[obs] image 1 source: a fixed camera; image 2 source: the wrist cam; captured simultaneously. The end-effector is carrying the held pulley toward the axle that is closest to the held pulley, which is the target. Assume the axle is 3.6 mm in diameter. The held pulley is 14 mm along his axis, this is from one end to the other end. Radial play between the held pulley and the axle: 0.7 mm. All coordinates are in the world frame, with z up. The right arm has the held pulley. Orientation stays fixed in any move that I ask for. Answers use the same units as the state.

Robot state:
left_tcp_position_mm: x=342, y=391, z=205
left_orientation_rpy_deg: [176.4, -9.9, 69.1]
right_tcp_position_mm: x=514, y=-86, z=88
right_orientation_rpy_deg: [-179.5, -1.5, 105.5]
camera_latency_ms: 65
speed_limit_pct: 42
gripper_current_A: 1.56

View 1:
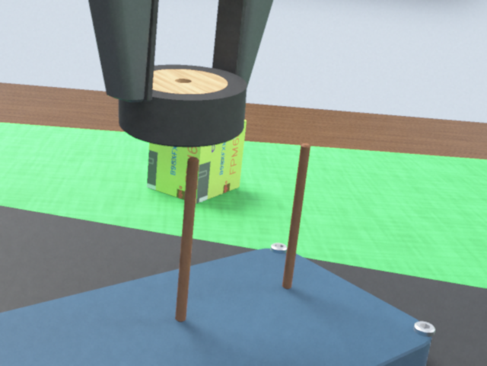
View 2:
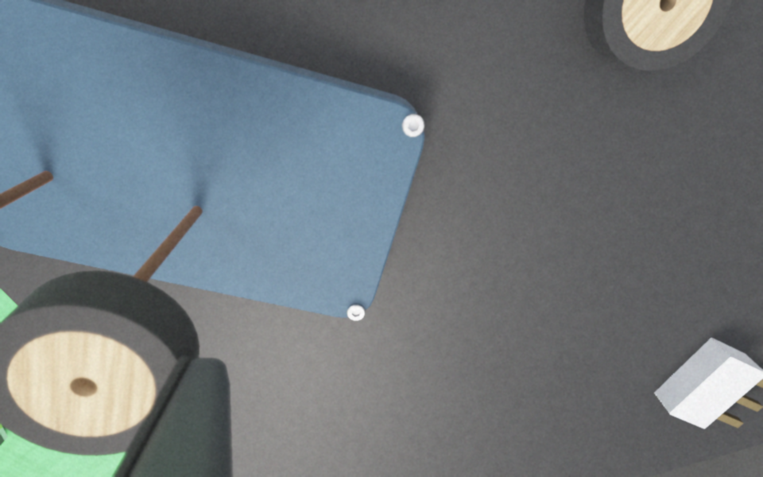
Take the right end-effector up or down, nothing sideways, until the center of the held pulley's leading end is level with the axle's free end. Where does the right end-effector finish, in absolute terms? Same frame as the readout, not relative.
x=514, y=-86, z=79
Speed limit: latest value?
42%
